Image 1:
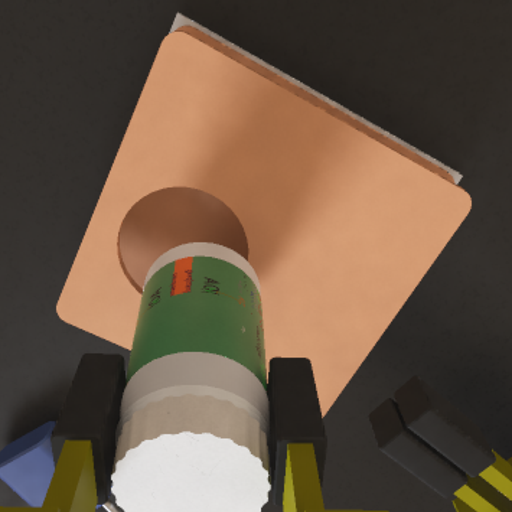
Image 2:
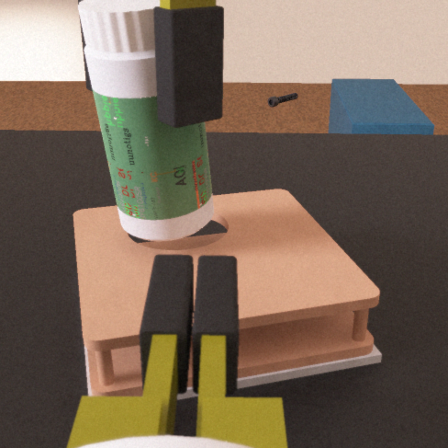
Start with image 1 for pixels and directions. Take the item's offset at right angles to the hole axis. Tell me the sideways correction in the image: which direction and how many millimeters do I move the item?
Left, 9 mm
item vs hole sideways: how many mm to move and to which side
9 mm, left
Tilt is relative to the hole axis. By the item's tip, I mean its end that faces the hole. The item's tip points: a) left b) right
a
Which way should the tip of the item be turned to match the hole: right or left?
Right
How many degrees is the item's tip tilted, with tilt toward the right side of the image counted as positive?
-4°
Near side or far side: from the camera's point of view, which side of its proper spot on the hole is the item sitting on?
Far side
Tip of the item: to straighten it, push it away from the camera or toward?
Away
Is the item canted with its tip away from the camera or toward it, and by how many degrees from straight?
Tip toward the camera, 7°
